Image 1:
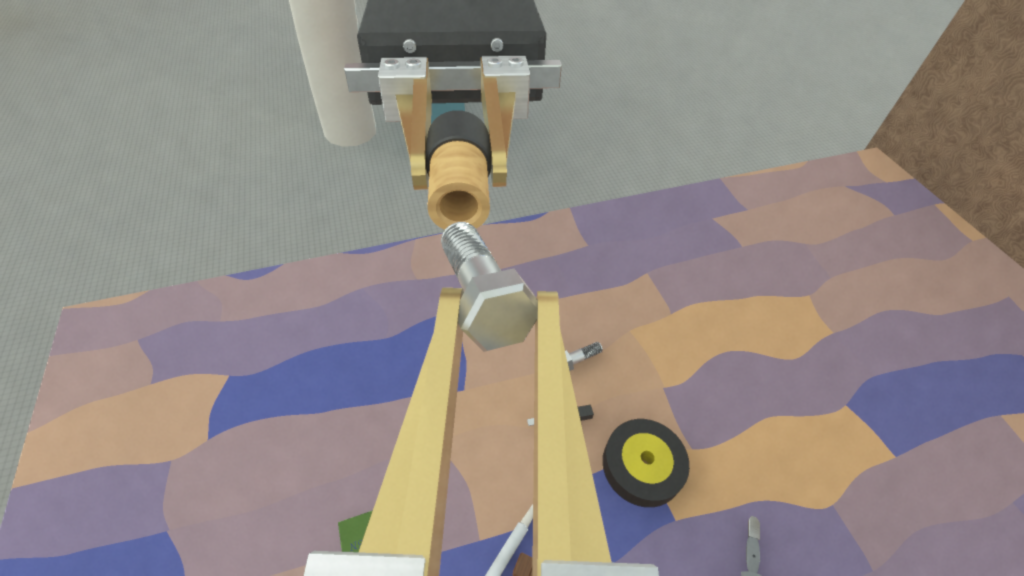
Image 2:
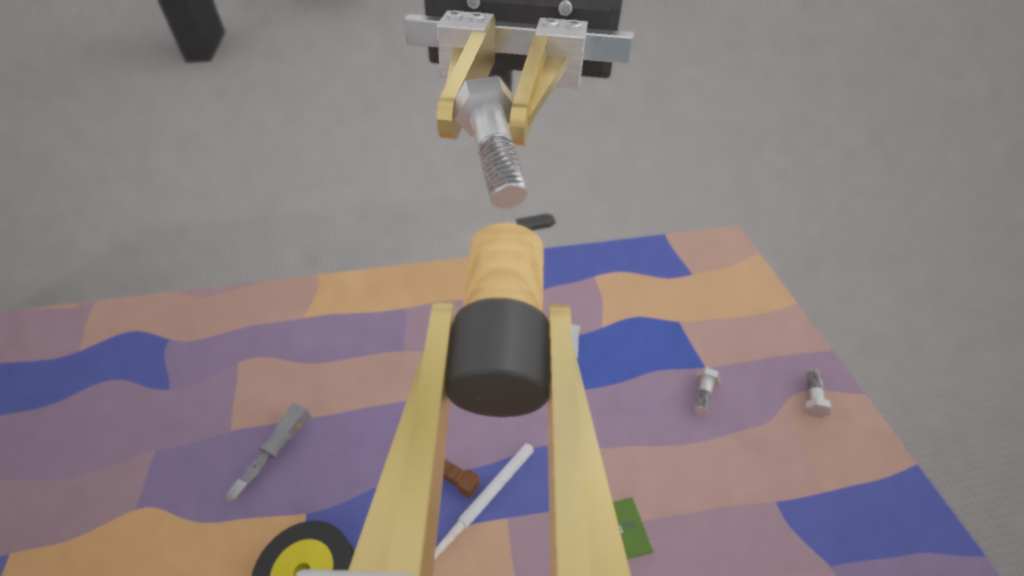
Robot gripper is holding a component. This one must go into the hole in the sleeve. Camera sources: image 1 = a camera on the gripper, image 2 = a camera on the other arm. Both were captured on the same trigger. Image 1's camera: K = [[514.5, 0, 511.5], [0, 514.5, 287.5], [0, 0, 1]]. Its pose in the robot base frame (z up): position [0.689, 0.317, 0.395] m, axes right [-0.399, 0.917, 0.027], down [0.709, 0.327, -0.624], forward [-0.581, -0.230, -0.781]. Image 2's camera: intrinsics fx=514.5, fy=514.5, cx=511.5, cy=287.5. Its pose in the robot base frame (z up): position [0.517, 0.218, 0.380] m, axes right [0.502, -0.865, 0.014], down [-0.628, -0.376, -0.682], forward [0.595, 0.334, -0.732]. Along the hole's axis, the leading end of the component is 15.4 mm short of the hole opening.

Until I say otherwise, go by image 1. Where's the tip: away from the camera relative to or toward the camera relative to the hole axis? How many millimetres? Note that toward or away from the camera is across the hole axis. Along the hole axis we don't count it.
Toward, 2 mm
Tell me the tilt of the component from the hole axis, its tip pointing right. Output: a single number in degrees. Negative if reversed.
-15
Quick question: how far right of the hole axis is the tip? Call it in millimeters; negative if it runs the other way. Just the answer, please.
0
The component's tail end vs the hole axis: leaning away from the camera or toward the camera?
Toward
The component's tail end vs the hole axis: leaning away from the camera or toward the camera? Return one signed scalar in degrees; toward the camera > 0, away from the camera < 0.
+11
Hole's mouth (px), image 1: [458, 208]
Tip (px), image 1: [459, 238]
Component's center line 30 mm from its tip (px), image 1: [495, 305]
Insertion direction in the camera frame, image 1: [-0.07, -0.72, 0.69]
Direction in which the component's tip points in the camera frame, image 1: [-0.34, -0.55, 0.77]
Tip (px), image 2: [509, 197]
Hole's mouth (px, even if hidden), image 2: [506, 249]
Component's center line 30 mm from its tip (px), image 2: [486, 112]
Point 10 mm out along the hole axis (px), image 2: [508, 219]
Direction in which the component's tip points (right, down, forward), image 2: [0.22, 0.87, -0.44]
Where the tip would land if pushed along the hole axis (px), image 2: [506, 242]
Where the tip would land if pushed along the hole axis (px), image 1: [459, 202]
